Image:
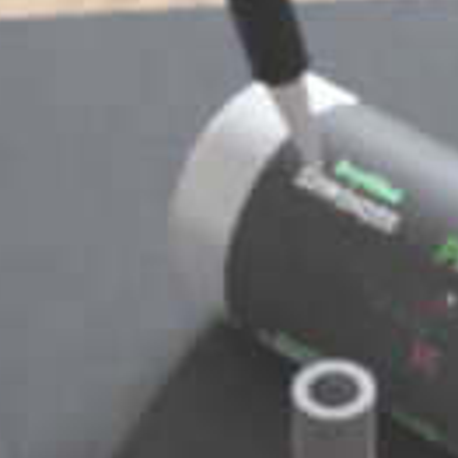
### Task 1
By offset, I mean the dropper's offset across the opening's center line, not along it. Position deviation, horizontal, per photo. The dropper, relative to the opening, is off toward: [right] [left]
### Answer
Left
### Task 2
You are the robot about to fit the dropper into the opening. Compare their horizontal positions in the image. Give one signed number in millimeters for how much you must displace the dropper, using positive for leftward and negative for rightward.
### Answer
-2.4 mm
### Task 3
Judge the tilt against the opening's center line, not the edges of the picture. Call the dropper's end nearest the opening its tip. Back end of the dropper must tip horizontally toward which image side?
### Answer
Right
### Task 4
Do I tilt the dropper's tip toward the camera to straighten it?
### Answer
Yes.
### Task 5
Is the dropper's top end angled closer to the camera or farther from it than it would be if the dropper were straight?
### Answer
It's angled closer to the camera.
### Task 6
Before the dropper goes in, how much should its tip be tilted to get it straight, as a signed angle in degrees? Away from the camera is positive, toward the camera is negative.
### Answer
-3°
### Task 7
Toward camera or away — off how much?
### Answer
26.8 mm away from the camera.
